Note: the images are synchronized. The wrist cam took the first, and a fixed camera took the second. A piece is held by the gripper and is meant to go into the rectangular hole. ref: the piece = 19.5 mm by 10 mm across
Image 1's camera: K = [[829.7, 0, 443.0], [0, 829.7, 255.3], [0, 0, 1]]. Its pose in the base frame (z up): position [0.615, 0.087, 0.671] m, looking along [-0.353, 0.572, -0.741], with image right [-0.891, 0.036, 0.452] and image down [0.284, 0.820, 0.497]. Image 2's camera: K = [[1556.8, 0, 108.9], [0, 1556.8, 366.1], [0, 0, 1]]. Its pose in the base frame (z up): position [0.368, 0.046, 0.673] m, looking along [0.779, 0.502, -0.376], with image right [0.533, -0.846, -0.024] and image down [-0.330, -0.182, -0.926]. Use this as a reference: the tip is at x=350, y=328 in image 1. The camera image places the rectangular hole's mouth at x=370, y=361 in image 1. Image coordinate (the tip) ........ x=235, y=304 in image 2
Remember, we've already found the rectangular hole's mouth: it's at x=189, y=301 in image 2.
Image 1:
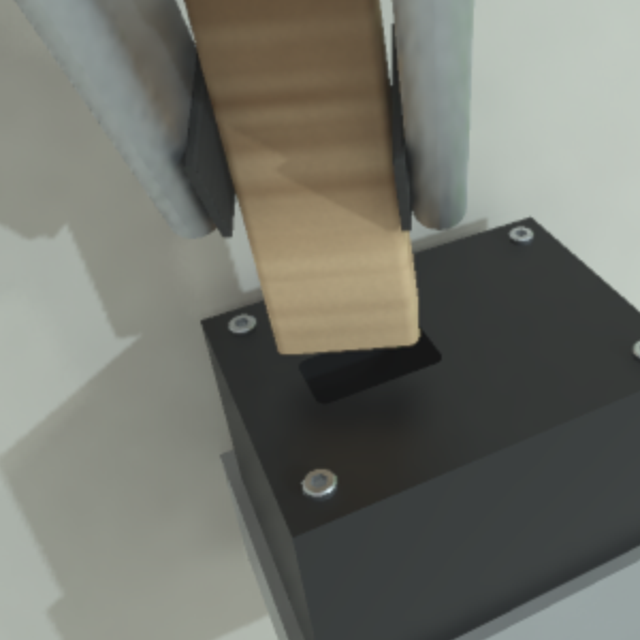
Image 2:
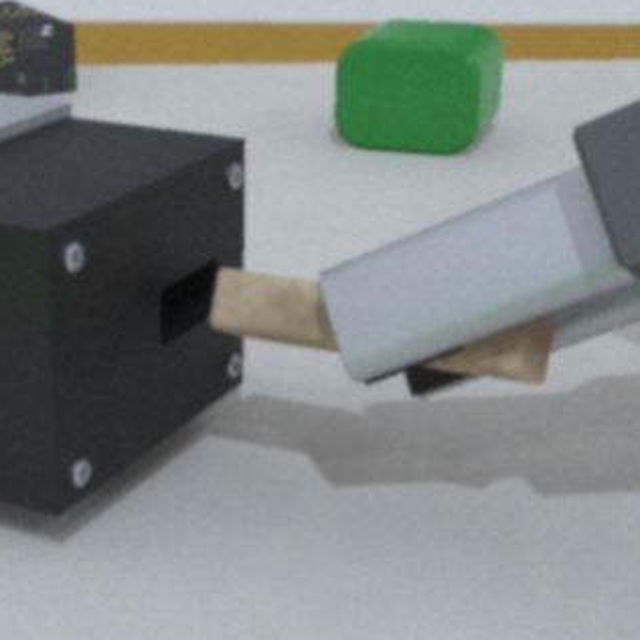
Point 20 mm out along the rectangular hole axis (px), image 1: x=357, y=250
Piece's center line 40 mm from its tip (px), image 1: x=298, y=63
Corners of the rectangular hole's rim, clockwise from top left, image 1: x=295, y=362, x=416, y=321, x=445, y=360, x=319, y=406
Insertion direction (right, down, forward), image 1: [0.04, 0.82, 0.57]
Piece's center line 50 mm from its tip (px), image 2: x=529, y=348
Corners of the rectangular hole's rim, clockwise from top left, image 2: x=159, y=290, x=217, y=257, x=217, y=312, x=160, y=348
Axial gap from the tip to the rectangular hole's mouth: 7.5 mm
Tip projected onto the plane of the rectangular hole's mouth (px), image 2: x=196, y=297
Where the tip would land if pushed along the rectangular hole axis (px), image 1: x=355, y=367

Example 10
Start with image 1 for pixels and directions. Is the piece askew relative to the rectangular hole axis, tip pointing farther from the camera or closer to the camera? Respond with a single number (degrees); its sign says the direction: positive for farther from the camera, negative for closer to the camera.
1.5

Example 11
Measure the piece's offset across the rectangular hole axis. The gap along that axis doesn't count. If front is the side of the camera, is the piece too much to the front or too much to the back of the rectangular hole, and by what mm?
Too much to the front, 0.8 mm.

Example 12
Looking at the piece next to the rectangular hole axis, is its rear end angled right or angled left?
Left

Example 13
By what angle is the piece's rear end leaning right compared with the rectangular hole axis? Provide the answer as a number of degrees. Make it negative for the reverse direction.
-2.8

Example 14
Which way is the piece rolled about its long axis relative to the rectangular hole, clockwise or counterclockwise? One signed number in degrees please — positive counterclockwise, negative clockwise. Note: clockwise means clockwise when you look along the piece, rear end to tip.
-25.4

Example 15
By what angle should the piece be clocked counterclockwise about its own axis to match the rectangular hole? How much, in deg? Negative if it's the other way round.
25.4

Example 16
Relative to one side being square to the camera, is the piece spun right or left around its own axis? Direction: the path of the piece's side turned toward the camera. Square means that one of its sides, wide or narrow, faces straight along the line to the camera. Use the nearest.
Left
